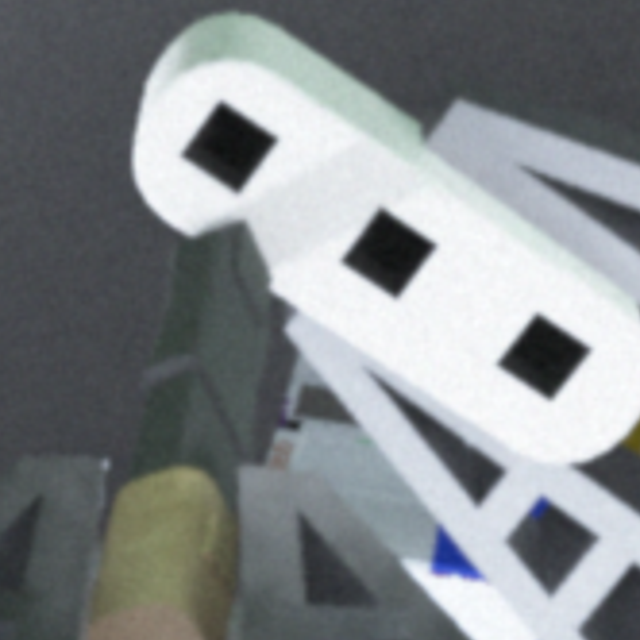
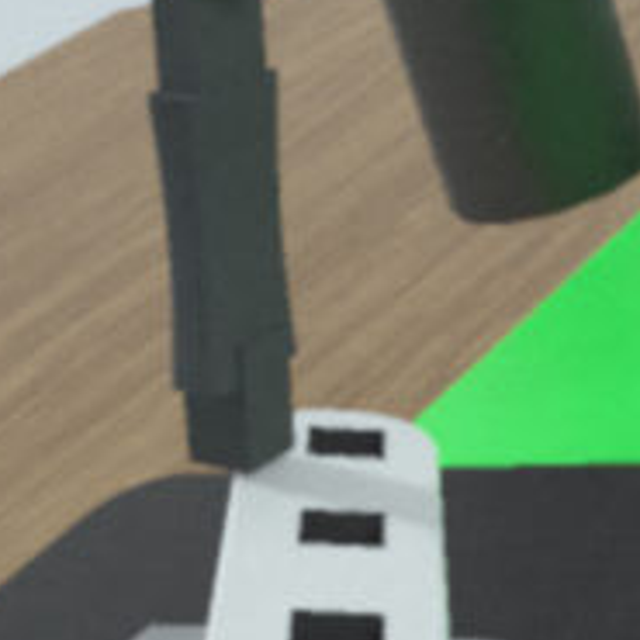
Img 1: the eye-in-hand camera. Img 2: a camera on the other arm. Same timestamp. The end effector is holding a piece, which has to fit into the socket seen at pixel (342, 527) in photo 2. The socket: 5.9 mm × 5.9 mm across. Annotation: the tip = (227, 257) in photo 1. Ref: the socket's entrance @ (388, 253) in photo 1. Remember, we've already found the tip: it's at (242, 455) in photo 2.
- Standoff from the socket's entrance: 1 mm
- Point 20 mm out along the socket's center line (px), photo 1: (401, 345)
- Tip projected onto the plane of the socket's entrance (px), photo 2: (242, 462)
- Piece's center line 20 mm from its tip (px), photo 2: (222, 191)
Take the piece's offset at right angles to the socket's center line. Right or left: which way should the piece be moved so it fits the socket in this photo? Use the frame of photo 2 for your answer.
right
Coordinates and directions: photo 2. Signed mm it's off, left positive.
7 mm
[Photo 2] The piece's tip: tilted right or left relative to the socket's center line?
Right
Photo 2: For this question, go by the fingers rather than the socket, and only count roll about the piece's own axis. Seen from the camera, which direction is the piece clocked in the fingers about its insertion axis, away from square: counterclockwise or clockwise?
counterclockwise
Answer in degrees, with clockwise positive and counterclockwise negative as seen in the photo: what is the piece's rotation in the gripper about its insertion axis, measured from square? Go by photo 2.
-27.0°
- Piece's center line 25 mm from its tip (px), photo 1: (199, 406)
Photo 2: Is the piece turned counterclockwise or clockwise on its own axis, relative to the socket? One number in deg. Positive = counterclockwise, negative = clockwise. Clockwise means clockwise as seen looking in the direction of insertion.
-32.1
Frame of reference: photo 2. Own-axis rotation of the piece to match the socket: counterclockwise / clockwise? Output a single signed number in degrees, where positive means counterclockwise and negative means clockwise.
32.1
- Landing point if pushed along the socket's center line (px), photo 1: (228, 255)
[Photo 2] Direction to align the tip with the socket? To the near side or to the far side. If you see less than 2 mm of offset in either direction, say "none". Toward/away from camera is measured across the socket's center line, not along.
Near side
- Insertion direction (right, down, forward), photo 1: [0.01, -0.29, 0.96]
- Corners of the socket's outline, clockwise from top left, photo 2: (300, 507), (385, 512), (385, 548), (297, 543)
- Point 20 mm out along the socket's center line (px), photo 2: (358, 249)
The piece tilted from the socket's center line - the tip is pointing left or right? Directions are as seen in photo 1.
Right
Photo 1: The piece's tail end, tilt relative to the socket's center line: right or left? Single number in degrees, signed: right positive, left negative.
-3.6
